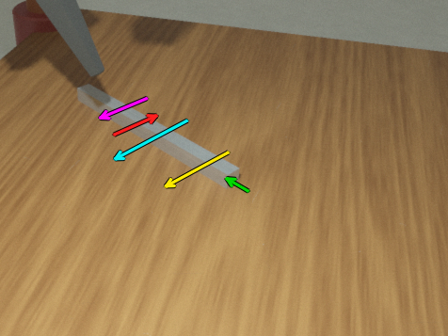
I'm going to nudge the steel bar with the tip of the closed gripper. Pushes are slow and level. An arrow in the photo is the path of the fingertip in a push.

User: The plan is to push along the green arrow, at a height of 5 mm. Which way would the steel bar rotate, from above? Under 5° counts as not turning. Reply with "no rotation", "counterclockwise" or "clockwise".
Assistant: no rotation
